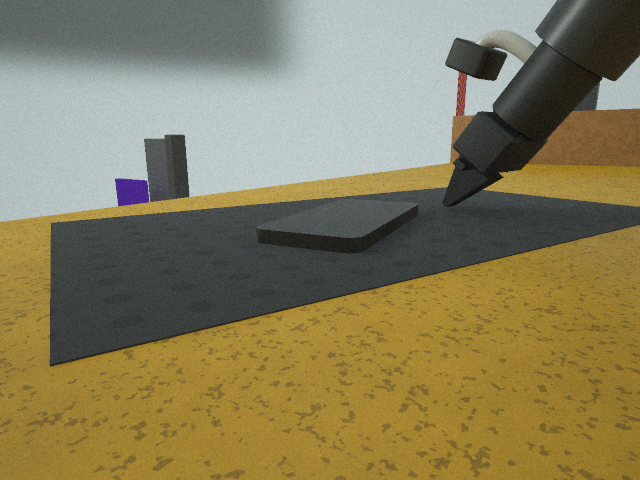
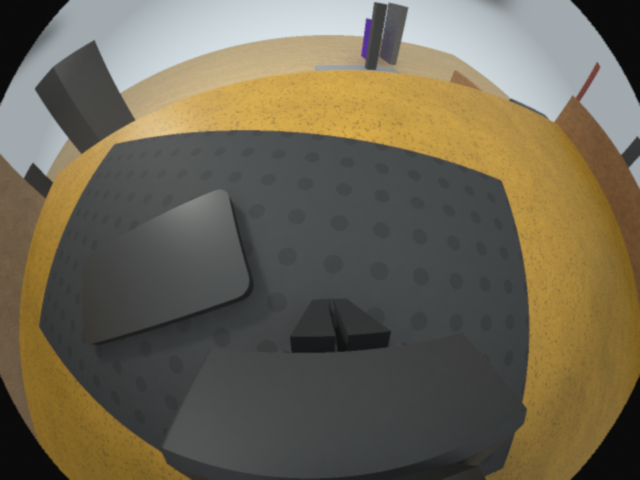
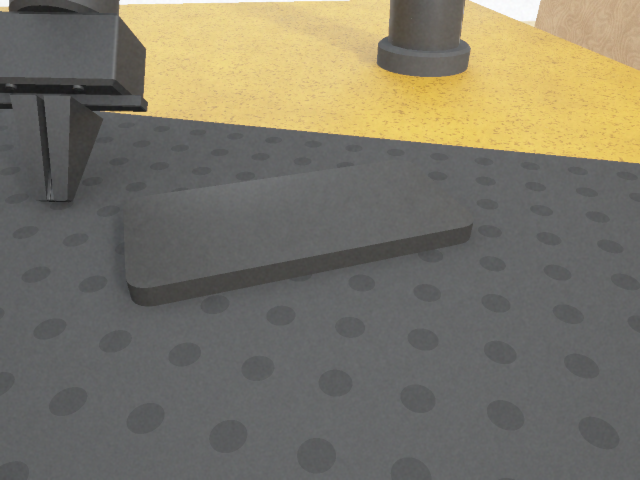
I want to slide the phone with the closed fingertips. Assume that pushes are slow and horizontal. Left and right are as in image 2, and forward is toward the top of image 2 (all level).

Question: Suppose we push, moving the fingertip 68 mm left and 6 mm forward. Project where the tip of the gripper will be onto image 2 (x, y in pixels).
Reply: (211, 287)

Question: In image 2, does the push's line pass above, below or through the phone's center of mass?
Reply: Through it

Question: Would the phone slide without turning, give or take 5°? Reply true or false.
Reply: true

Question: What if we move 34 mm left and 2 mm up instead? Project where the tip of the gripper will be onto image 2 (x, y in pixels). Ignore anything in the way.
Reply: (265, 300)

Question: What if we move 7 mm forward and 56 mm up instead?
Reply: (342, 253)

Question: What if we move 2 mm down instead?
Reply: (329, 303)
